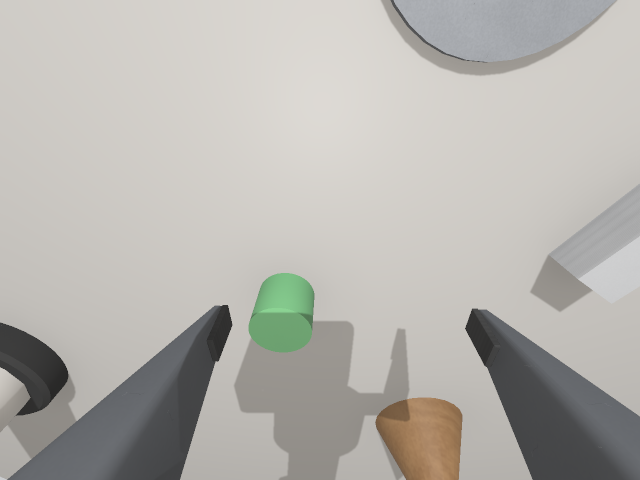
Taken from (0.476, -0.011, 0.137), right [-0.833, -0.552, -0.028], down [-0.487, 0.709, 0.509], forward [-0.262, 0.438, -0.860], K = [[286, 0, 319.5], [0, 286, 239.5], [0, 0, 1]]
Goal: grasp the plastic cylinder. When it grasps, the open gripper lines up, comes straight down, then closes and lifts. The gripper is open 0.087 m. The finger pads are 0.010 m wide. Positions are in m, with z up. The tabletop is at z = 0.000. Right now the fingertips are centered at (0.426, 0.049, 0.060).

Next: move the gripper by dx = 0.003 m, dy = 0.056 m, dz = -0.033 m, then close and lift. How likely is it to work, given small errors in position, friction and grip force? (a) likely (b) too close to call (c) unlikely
b

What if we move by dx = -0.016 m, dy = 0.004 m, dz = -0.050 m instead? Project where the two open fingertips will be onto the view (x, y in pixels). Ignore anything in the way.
(282, 264) and (443, 265)

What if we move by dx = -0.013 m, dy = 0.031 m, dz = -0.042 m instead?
(251, 301) and (408, 304)
